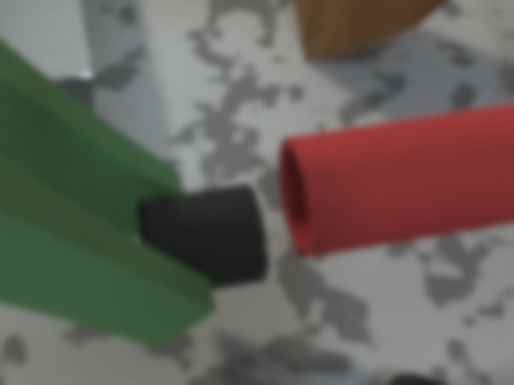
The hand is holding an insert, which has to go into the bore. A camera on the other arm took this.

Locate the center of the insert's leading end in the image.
(255, 232)
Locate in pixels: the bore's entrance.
(294, 197)
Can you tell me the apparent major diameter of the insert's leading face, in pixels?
100
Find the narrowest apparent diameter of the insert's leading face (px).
20
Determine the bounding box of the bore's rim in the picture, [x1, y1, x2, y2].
[280, 146, 309, 249]
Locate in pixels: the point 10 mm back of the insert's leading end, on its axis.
(190, 242)
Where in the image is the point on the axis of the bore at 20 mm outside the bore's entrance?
(161, 218)
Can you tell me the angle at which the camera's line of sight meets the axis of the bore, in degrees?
76.4
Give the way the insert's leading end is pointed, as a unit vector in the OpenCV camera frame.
[0.97, -0.14, 0.17]
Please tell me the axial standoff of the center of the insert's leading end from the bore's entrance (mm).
5.7
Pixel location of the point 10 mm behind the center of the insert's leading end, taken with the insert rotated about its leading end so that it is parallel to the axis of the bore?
(190, 242)
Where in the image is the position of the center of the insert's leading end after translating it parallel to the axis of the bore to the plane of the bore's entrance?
(292, 226)
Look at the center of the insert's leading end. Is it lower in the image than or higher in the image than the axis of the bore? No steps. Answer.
Lower
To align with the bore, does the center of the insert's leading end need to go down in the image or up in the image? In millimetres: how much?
4.1 mm up
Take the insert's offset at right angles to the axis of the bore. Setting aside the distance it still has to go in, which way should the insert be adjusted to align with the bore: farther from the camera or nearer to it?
Nearer
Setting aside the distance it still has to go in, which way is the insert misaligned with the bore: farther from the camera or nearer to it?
Farther
